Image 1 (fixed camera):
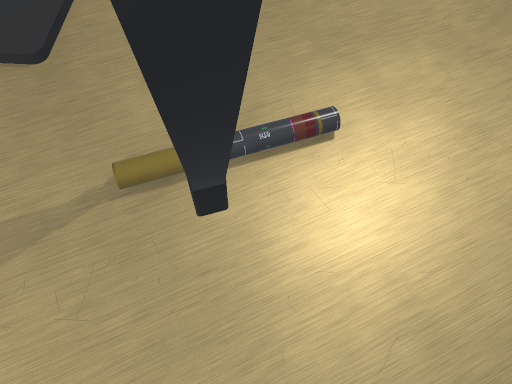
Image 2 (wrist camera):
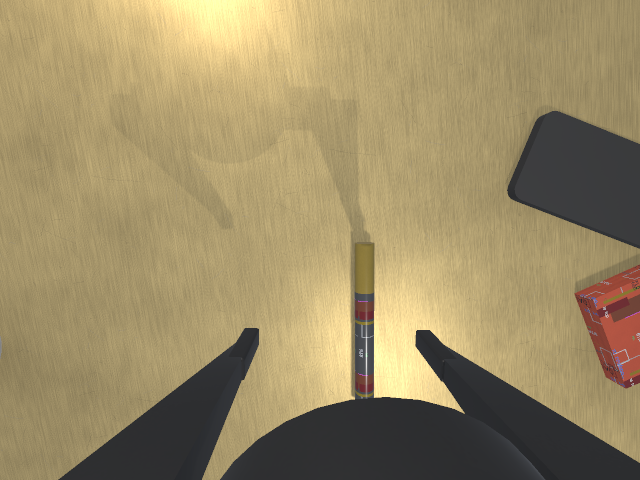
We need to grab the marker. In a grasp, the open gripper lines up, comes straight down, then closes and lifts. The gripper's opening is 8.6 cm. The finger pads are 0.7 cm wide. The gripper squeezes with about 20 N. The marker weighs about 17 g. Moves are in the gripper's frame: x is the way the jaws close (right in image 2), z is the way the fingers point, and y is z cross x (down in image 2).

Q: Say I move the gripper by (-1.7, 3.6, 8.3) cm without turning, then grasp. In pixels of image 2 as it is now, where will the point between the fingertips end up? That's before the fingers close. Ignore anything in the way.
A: (308, 334)

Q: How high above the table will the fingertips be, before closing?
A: 0.4 cm

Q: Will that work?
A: No.
